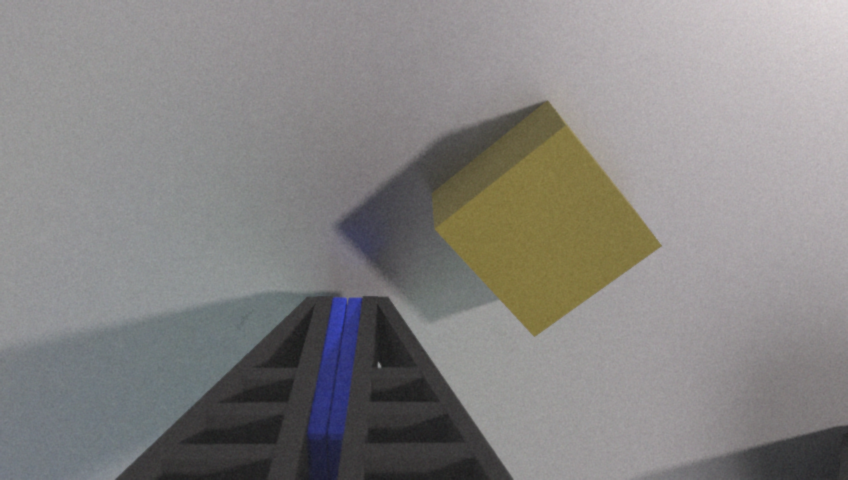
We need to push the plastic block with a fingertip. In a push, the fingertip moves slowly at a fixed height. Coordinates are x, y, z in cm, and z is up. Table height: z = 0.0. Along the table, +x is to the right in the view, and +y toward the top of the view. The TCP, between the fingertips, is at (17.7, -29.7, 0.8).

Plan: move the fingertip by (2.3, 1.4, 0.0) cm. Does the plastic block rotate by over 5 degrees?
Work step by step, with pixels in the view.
The push goes from (348, 324) to (488, 245).
In the view, it goes mostly right.
The center of mass is at (541, 218).
The push's line passes through the center of mass.
Pushing right, through the center of mass, slides it with almost no turn.
Answer: No
